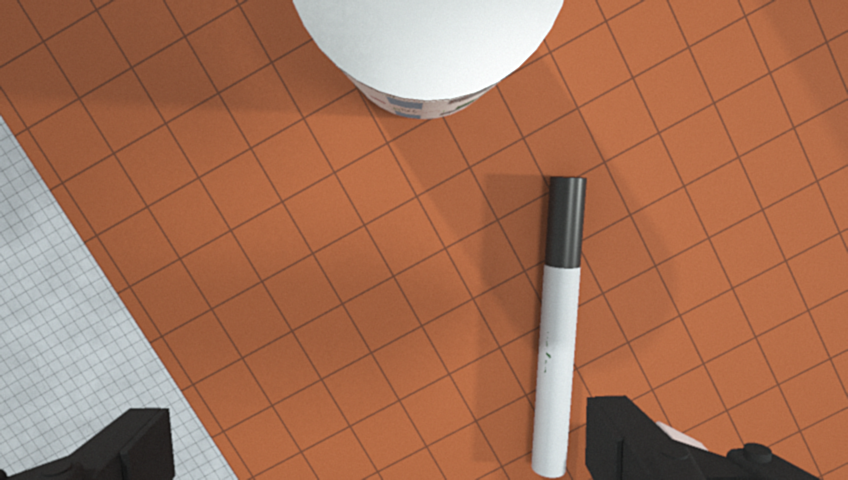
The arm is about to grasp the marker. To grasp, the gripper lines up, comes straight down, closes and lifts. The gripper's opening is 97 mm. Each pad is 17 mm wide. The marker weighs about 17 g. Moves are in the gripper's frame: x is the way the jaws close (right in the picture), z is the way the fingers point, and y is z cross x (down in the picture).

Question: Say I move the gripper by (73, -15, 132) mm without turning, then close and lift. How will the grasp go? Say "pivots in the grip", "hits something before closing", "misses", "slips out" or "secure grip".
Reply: secure grip

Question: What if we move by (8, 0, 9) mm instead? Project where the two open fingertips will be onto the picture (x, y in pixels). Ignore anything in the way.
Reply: (219, 423) and (607, 413)

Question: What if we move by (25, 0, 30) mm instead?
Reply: (303, 387) and (642, 378)

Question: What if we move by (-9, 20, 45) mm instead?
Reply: (209, 430) and (515, 422)

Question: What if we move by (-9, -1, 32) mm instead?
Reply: (188, 385) and (524, 376)
